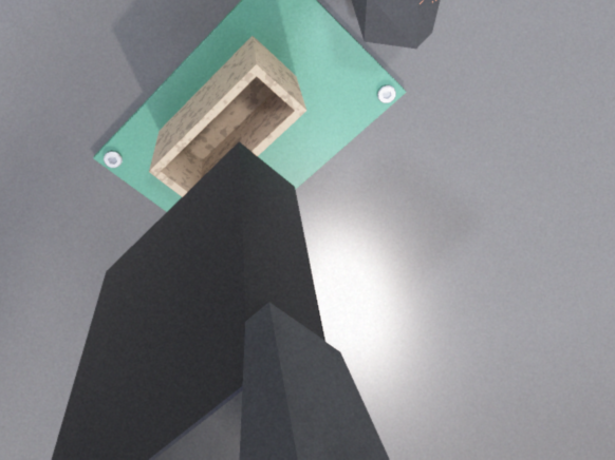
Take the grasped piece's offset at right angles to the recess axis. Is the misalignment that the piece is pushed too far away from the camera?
No
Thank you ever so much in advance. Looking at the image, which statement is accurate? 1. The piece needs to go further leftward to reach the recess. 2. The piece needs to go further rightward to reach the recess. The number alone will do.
2
